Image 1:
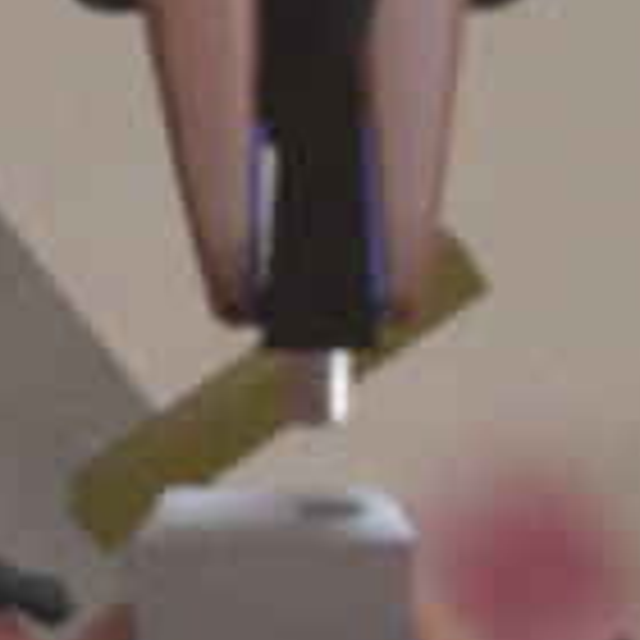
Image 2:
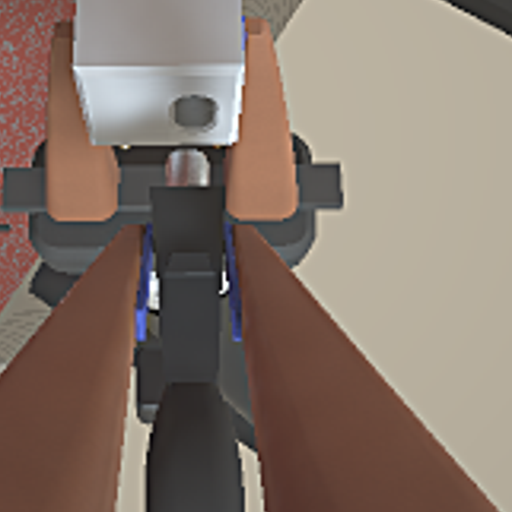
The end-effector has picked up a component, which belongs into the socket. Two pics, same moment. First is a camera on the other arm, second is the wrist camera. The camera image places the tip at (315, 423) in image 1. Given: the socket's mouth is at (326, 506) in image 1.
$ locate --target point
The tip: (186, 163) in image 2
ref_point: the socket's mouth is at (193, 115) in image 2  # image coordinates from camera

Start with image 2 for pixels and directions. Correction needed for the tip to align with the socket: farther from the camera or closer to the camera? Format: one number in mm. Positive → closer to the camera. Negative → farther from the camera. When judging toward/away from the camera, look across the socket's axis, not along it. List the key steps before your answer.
Image 2: tip at (186, 163), socket at (193, 115)
Image 1: tip at (315, 423), socket at (326, 506)
Let g be the gap along the axis, d the offset away from image 2's camera, and s the offset to the right in image 2
s ≈ -1.7 mm
In image 2 it looks 10.2 mm out along the axis: 0.87 g + 0.49 d = 10.2
In image 1 it looks 11.1 mm out along the axis: 0.99 g - 0.16 d + 0.01 s = 11.1
Solving: g = 11.3 mm, d = 0.7 mm
Answer: 0.7
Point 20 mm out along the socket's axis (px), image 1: (327, 357)
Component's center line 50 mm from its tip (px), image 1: (319, 33)
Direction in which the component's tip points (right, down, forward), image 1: [-0.01, 0.99, 0.12]
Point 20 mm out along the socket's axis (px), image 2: (195, 200)
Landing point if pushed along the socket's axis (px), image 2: (186, 116)
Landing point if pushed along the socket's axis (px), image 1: (314, 507)
